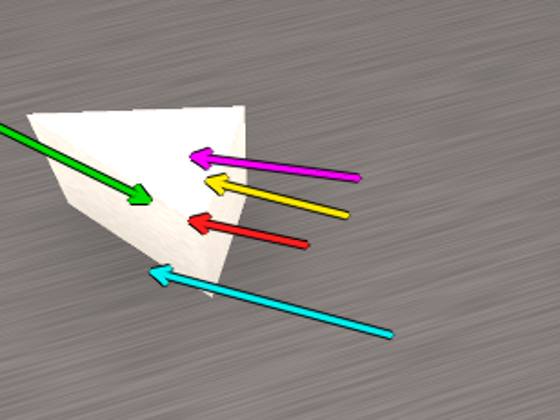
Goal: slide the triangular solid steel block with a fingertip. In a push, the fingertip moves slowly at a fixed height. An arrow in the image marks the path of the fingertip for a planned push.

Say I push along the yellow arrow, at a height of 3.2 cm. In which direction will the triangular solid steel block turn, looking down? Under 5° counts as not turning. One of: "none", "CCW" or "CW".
none
